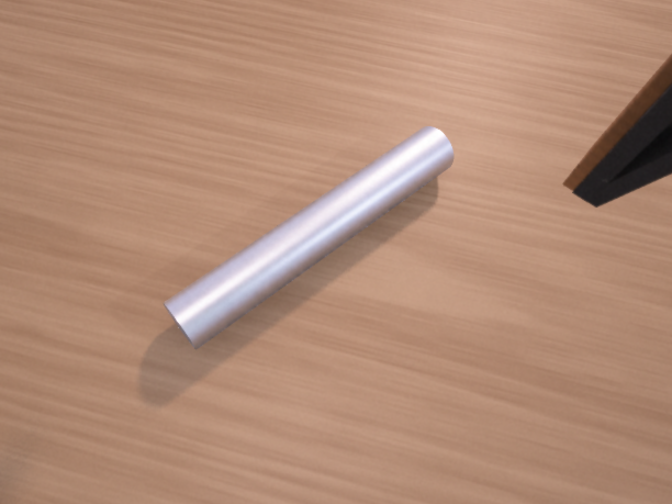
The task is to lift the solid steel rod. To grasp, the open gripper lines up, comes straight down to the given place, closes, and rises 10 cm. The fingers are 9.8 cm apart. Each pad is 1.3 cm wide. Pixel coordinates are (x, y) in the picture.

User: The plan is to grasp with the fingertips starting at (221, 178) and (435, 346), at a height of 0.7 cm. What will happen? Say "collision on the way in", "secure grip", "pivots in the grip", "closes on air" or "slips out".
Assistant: secure grip
